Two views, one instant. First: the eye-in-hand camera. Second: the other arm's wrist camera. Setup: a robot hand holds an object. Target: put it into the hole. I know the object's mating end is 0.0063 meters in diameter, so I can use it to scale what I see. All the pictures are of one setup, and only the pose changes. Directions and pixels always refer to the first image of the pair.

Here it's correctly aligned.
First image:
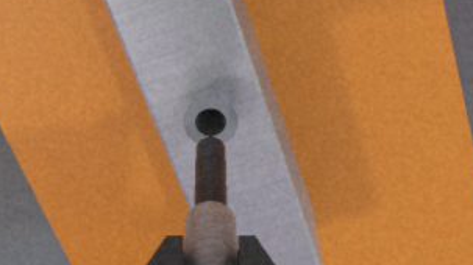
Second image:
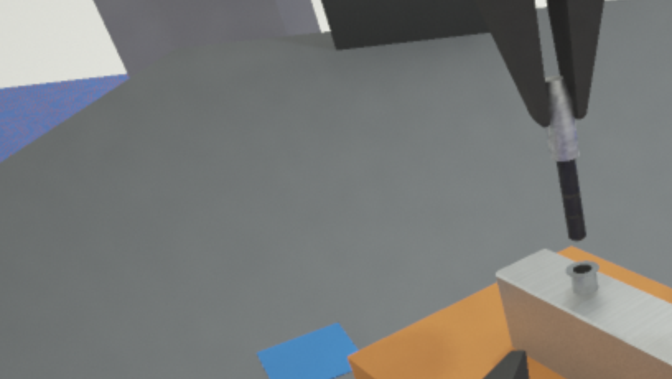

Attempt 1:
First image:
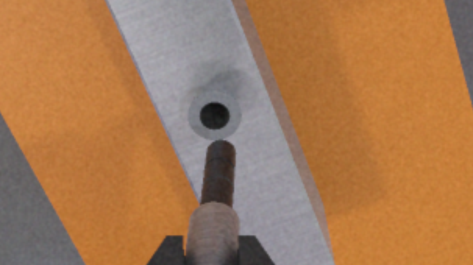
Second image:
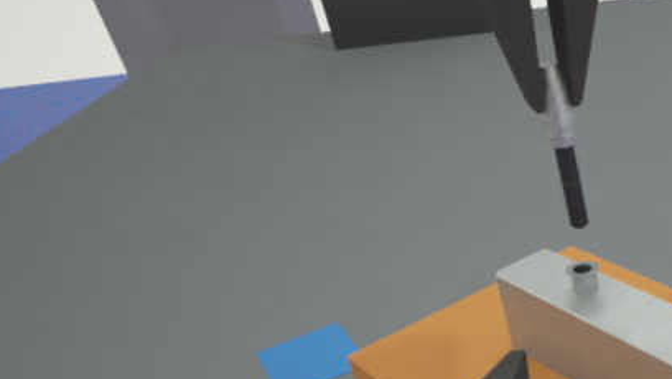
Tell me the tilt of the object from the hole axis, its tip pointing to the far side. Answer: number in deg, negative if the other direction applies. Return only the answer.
0
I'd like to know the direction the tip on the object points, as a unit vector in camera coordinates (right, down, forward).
[0.05, -0.52, 0.85]

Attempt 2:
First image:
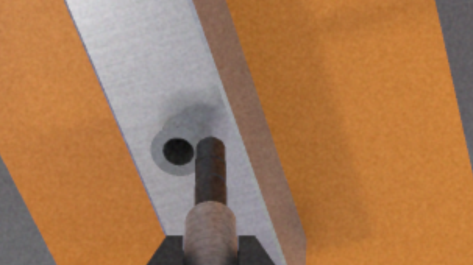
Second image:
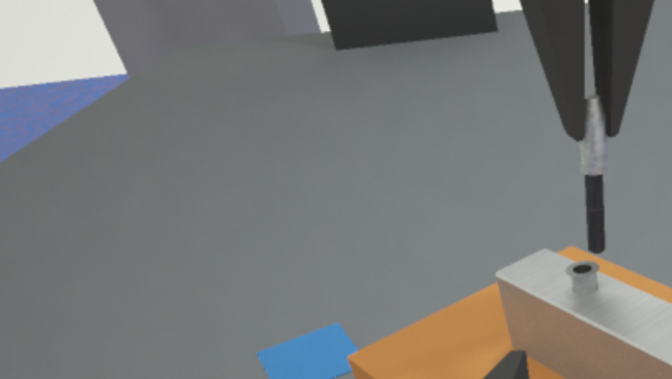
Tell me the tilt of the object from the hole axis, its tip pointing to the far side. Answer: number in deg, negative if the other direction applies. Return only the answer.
2
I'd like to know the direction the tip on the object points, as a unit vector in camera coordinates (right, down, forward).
[0.00, -0.54, 0.84]
